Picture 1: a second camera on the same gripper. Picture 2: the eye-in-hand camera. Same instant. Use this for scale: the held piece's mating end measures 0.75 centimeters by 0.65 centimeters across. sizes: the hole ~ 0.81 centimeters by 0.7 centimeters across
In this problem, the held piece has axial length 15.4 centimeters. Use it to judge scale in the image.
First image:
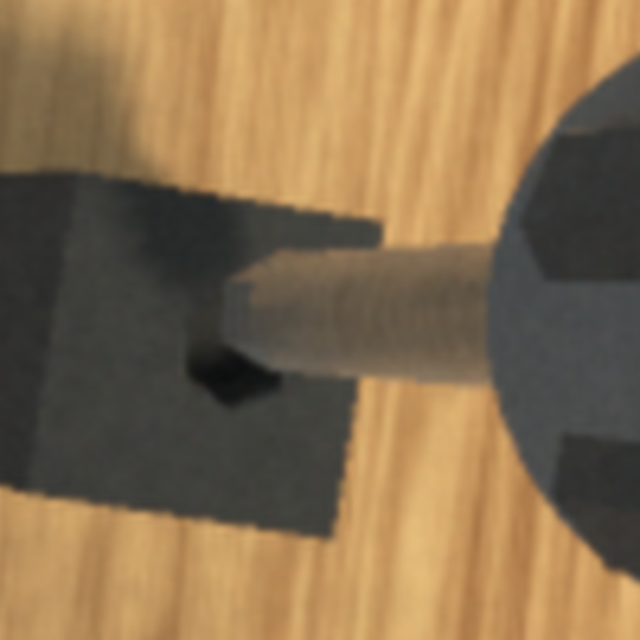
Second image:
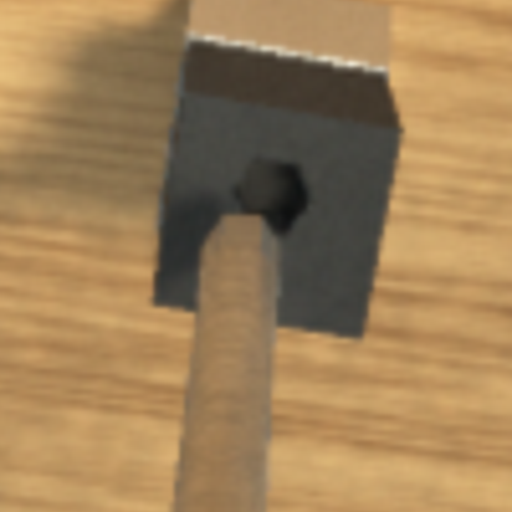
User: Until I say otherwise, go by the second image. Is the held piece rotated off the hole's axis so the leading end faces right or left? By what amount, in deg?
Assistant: right, 2.1°

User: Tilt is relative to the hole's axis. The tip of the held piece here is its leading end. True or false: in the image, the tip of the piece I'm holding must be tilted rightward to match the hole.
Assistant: False

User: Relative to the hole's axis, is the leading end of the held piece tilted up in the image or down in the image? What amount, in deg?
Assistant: up, 7.4°

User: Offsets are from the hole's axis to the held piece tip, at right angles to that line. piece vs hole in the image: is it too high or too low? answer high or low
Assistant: low

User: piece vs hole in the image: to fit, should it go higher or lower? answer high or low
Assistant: high

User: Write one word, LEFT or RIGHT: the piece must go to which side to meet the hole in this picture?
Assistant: RIGHT

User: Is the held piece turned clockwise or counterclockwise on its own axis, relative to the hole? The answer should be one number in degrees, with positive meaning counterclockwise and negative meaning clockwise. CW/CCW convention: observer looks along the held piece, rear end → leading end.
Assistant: 8.3
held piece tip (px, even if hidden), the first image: [270, 312]
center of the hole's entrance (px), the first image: [238, 350]
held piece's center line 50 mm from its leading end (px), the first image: [507, 315]
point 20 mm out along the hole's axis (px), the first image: [351, 365]
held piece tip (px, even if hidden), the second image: [242, 245]
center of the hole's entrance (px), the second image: [271, 197]
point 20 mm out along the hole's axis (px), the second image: [274, 242]
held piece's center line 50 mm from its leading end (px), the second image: [223, 461]
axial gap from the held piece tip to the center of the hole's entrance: 11.9 mm
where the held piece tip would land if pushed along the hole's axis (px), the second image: [241, 218]
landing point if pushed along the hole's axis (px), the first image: [207, 306]

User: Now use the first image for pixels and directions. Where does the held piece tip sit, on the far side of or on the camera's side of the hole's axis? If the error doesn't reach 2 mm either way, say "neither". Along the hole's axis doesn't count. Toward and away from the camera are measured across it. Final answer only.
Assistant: camera's side

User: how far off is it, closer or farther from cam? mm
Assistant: closer, 2.6 mm
